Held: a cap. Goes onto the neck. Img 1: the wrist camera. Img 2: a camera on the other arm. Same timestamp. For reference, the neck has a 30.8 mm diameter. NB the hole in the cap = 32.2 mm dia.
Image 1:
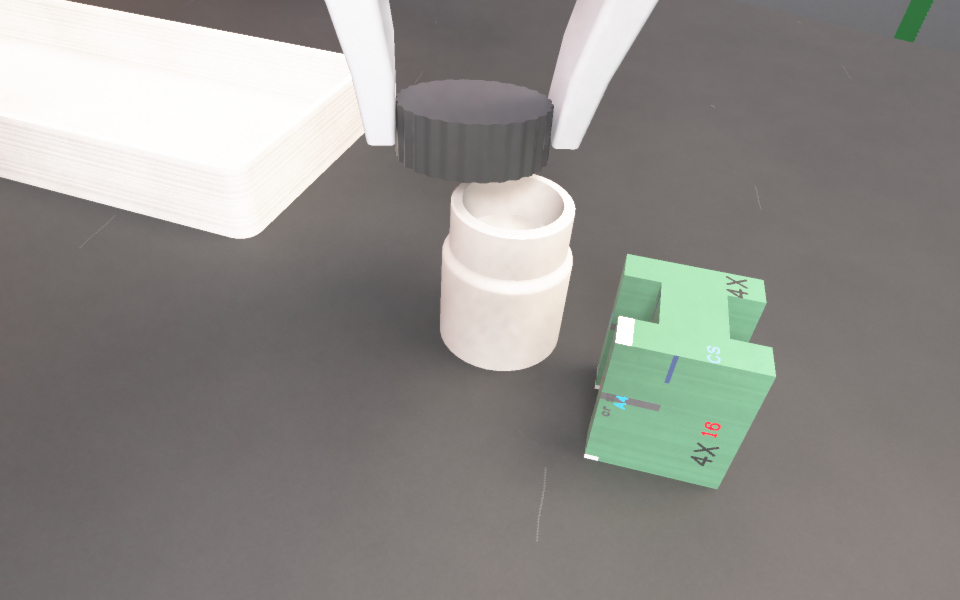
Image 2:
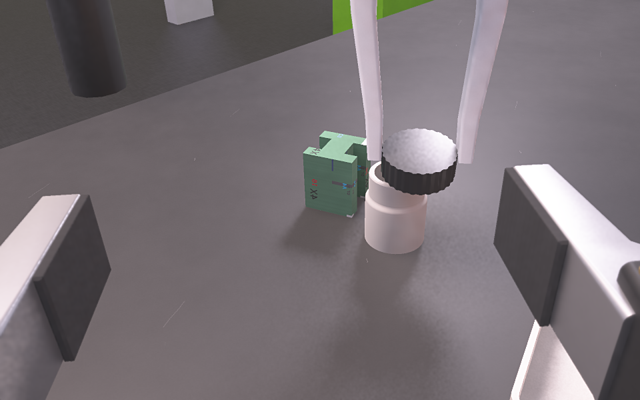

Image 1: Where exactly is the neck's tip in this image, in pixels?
(513, 200)
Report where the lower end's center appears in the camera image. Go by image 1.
(472, 154)
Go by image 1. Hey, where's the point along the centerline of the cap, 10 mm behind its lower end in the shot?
(473, 114)
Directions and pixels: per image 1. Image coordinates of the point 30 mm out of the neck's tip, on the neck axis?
(526, 82)
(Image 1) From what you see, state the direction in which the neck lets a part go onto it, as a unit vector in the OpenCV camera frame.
[-0.06, 0.75, 0.65]
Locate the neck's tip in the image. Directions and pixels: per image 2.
(397, 172)
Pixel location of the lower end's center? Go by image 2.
(417, 171)
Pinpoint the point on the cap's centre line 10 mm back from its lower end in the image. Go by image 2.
(419, 155)
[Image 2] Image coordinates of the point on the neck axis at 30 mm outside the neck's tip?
(400, 121)
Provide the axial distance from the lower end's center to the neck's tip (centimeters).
0.71
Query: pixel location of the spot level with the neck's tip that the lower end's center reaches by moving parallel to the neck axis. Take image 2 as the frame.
(416, 182)
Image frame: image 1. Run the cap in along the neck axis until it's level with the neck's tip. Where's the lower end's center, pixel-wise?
(470, 179)
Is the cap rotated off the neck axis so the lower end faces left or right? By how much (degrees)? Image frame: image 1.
1° right
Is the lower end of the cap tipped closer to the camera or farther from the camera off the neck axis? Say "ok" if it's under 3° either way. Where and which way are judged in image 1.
closer
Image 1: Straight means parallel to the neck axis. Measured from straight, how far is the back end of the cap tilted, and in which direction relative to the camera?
8°, away from the camera
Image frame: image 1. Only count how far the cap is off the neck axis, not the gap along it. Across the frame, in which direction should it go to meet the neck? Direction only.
right
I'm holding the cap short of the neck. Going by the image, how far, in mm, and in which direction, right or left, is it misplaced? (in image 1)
11.1 mm, left
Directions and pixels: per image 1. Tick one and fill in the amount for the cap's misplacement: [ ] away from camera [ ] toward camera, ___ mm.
Away from camera, 8.6 mm
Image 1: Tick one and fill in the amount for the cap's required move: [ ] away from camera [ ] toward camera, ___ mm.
Toward camera, 8.6 mm
